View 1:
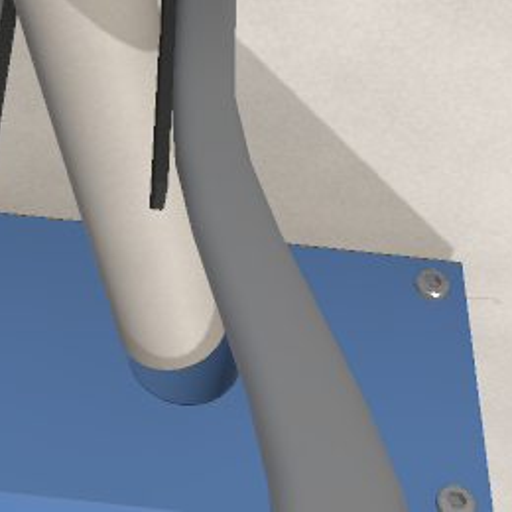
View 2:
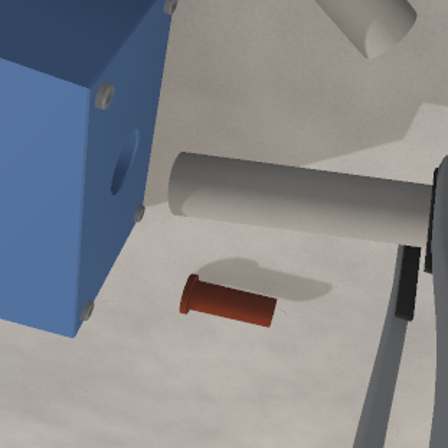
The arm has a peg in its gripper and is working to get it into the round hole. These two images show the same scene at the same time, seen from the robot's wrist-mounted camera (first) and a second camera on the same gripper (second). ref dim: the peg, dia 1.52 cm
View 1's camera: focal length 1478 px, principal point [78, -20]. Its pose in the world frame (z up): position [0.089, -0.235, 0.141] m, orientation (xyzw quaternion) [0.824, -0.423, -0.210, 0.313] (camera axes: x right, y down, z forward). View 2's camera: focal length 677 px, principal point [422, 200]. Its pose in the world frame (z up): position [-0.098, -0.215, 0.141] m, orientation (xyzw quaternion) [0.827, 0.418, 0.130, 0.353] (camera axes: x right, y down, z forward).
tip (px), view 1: [171, 321]
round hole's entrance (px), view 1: [184, 353]
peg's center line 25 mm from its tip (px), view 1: [141, 207]
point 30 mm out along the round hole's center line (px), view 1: [211, 230]
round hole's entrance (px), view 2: [125, 162]
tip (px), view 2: [179, 183]
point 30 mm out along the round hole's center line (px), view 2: [247, 202]
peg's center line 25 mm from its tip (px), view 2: [284, 197]
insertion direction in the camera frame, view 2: [-0.92, -0.32, -0.21]
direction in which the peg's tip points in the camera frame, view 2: [-0.99, -0.13, -0.03]
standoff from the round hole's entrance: 14.0 mm
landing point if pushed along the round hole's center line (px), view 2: [119, 163]
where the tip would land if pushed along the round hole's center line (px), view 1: [160, 375]
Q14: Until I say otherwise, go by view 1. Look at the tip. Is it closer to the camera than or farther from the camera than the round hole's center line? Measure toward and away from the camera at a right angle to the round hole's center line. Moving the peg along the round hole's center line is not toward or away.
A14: closer
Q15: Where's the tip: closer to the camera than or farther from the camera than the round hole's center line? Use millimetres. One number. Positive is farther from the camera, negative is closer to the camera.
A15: -4.5
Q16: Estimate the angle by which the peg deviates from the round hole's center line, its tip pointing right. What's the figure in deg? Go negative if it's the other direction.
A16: 15
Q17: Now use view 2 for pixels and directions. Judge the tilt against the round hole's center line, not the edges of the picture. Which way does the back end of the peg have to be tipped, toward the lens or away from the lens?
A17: Away from the lens
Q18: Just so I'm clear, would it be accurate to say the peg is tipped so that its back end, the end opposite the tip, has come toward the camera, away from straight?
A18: Yes
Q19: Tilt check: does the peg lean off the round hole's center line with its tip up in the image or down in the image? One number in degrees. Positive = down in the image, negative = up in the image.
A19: 11
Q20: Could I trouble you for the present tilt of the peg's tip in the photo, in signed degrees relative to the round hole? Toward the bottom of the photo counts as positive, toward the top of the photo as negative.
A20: +11°
